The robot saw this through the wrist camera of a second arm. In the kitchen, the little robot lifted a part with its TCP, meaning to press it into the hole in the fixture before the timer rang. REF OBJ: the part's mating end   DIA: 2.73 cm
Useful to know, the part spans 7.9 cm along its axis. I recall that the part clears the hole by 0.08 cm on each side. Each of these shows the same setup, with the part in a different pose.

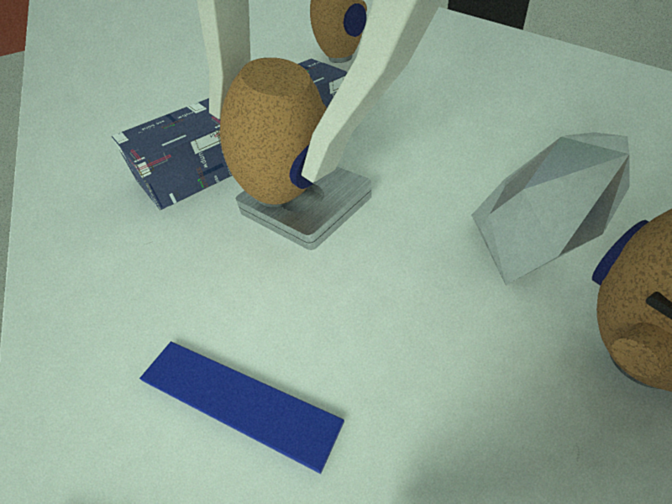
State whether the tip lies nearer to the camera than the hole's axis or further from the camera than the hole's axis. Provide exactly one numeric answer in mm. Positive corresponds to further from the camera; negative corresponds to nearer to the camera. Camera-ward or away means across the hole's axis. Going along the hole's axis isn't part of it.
6
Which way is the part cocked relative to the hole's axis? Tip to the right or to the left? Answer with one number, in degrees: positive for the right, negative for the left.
-11
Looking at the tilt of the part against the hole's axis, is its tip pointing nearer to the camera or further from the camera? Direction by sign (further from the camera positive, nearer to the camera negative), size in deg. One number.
12
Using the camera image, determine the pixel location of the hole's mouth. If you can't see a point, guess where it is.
(300, 196)
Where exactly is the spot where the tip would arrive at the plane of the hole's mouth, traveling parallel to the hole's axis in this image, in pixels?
(274, 196)

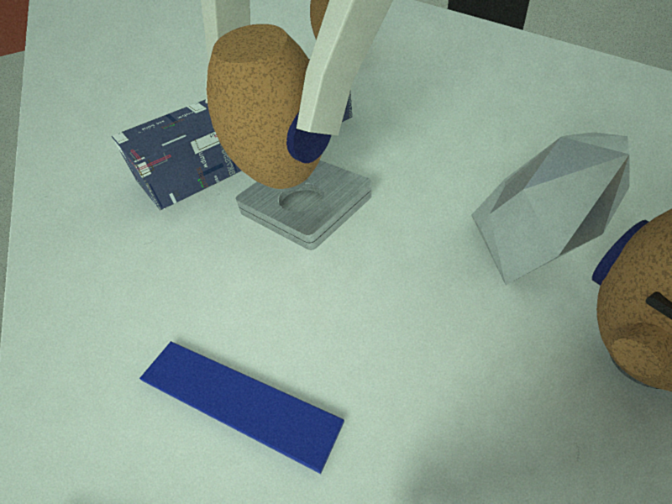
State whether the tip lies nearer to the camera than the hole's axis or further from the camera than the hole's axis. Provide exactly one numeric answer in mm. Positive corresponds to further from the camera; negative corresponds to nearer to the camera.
-4
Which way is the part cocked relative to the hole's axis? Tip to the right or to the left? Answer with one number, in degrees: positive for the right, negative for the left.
2
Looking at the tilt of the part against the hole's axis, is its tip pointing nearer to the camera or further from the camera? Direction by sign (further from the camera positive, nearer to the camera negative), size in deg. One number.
9
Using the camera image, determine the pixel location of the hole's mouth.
(300, 196)
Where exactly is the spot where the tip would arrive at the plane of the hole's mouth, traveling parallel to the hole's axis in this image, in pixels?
(293, 202)

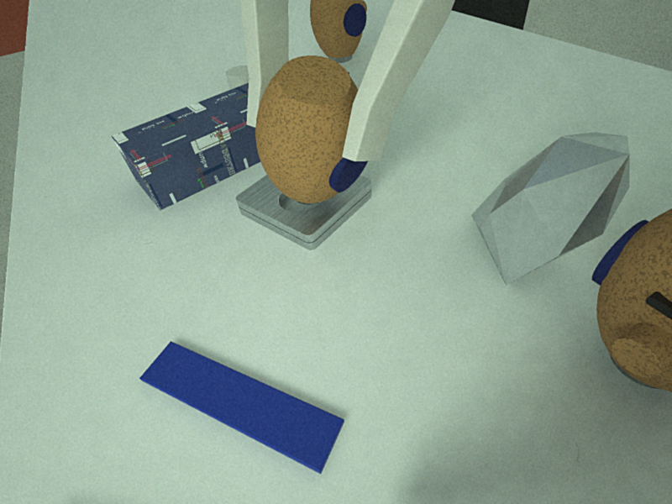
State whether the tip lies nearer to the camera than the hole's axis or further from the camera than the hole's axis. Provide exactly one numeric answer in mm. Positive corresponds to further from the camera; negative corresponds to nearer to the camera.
-2
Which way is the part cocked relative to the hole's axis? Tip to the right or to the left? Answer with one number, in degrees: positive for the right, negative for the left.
-8
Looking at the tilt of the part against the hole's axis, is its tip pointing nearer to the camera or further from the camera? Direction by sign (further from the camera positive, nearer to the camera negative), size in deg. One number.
18
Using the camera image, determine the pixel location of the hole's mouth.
(300, 196)
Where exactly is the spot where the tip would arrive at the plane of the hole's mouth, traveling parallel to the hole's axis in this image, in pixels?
(310, 196)

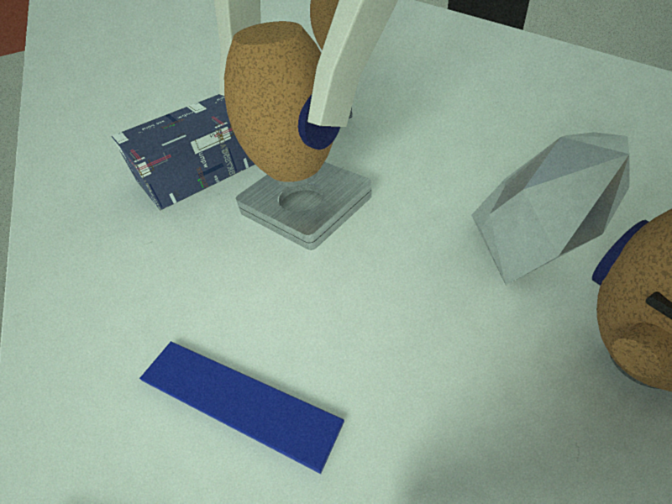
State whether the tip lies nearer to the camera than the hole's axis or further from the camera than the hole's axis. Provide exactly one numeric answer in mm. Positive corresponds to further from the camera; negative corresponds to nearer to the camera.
0
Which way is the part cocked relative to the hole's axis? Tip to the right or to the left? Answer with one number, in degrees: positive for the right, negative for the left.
0
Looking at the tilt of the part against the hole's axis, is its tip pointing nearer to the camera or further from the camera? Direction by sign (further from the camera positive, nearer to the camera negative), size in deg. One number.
0
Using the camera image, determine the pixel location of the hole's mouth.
(300, 196)
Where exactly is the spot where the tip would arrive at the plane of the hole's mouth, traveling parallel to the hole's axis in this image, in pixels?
(300, 196)

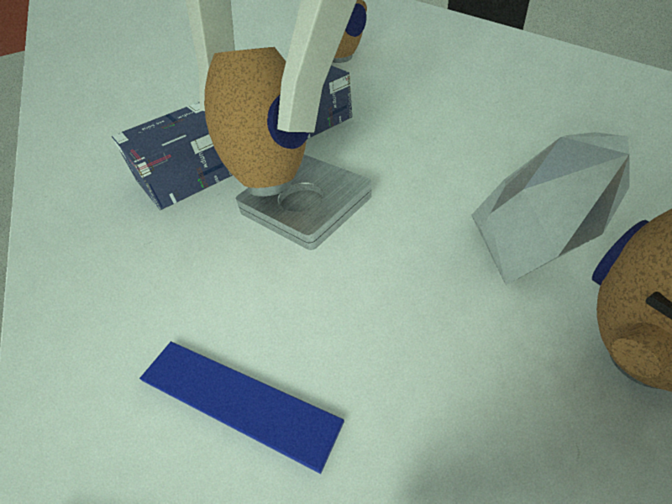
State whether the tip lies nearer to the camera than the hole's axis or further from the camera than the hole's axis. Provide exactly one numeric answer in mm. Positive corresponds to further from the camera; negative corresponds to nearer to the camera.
7
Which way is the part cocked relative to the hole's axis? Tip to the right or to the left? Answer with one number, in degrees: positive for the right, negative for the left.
-4
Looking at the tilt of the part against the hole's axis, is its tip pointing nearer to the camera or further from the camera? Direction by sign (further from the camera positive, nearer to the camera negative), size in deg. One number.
-17
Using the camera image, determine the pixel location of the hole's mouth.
(300, 196)
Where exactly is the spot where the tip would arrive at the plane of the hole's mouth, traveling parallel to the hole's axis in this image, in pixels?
(272, 196)

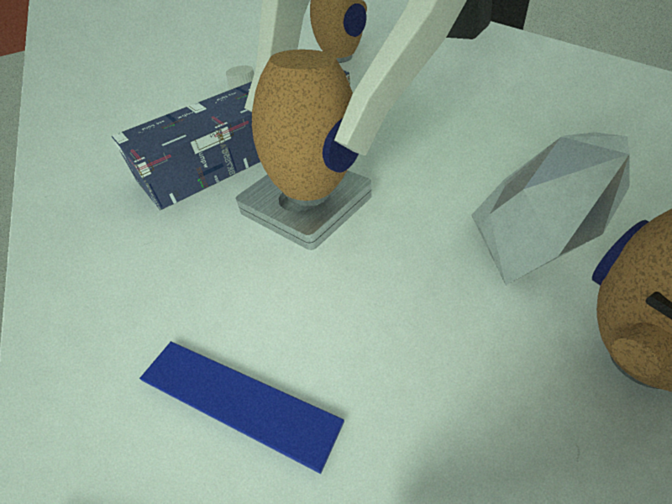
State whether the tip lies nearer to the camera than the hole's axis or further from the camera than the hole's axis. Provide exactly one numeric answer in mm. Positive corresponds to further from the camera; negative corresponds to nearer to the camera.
-4
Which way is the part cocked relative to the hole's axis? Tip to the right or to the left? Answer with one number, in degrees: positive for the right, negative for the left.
-7
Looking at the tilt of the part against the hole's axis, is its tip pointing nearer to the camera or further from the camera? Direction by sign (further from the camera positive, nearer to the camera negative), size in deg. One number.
-2
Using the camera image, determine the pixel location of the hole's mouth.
(300, 196)
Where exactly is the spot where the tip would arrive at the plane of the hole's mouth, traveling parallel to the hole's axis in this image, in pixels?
(308, 198)

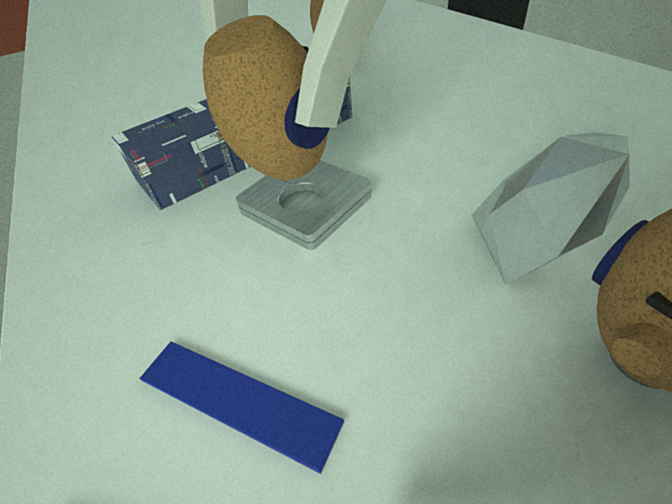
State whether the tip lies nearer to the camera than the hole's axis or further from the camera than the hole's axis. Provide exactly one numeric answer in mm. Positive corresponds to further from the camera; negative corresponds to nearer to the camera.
-2
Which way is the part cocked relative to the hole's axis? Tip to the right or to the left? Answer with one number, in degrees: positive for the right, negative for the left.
10
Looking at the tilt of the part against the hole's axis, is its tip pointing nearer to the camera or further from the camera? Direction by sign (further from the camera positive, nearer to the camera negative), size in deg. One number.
6
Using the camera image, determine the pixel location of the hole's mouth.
(300, 196)
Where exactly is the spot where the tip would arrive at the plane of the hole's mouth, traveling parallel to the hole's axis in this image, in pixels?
(303, 197)
